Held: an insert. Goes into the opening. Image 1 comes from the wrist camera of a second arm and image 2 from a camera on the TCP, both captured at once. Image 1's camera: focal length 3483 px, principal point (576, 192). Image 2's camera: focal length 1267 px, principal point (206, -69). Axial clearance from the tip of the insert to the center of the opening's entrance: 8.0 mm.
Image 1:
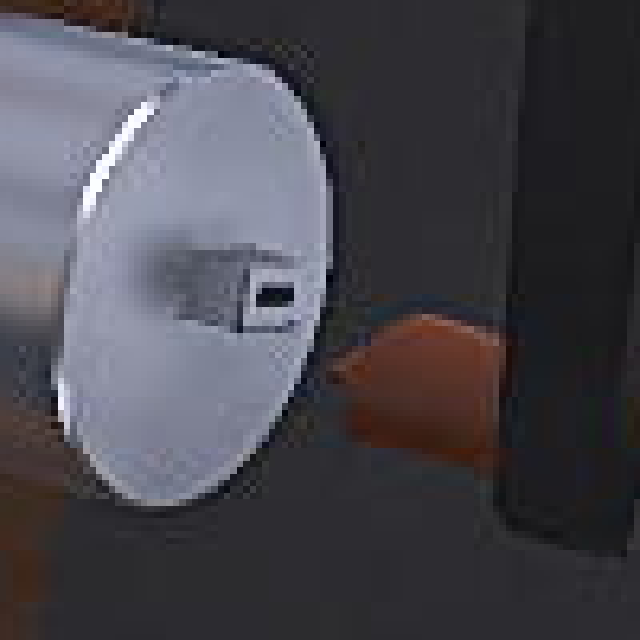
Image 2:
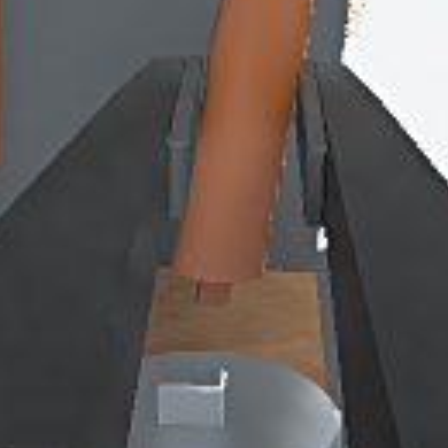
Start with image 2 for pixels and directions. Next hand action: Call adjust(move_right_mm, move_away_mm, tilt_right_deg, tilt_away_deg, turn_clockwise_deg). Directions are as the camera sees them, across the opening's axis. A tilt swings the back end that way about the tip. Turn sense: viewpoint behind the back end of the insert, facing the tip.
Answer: adjust(-2.2, -3.0, -8, 1, 25)
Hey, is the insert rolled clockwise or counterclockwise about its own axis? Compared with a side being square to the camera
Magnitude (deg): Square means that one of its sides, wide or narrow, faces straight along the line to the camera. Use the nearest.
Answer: Unclear from this view: somewhere between 5.0° clockwise and 43.0° counterclockwise. I'd look again from closer, or from another side.
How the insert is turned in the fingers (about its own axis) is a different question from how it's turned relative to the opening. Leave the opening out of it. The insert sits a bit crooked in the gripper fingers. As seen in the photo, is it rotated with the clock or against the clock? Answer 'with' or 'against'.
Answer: against
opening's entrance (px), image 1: (275, 296)
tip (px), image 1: (345, 363)
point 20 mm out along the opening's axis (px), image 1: (513, 355)
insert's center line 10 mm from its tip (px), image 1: (454, 394)
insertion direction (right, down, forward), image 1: [-0.86, -0.19, 0.47]
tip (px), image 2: (211, 304)
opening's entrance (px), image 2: (191, 376)
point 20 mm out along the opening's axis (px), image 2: (195, 219)
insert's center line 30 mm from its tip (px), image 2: (253, 72)
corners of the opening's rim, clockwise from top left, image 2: (173, 372), (211, 373), (210, 380), (172, 378)
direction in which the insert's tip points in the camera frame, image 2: [-0.17, 0.97, 0.16]
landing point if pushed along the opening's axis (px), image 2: (209, 364)
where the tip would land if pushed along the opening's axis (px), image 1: (252, 340)
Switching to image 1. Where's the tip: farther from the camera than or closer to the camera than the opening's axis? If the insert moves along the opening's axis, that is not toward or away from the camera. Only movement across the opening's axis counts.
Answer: closer
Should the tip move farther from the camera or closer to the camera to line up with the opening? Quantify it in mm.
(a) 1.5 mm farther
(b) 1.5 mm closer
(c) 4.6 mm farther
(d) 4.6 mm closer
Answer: a
